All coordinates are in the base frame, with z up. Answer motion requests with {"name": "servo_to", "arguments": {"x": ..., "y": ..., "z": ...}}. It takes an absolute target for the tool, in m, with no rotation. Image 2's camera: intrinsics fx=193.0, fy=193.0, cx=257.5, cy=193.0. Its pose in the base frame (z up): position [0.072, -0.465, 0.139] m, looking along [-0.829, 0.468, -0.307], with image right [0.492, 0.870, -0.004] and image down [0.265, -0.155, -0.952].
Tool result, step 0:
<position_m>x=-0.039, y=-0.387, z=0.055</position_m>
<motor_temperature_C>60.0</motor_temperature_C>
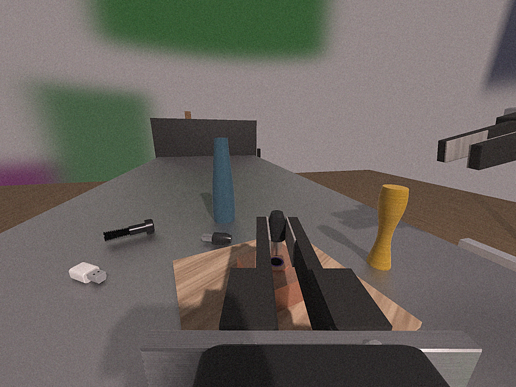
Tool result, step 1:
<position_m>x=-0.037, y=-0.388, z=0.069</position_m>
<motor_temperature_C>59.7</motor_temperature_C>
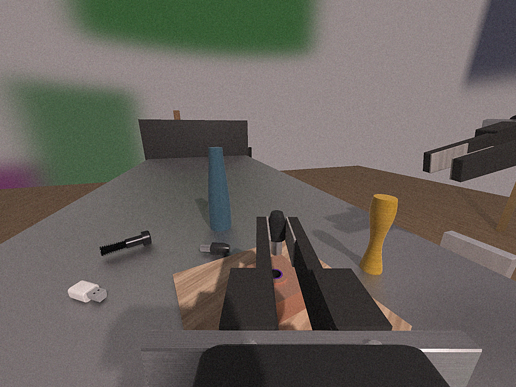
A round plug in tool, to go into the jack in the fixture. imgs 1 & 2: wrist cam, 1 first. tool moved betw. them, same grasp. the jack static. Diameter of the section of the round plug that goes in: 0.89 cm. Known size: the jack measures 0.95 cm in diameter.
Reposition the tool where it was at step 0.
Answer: {"name": "servo_to", "arguments": {"x": -0.039, "y": -0.387, "z": 0.055}}
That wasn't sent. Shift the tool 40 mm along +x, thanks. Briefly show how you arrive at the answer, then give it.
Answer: Now at x=-0.037, y=-0.388, z=0.069
Move by x=0.040, y=0.000, z=0.000
x: -0.037 + 0.040 = 0.003
y: -0.388 + 0.000 = -0.388
z: 0.069 + 0.000 = 0.069
=> {"name": "servo_to", "arguments": {"x": 0.003, "y": -0.388, "z": 0.069}}
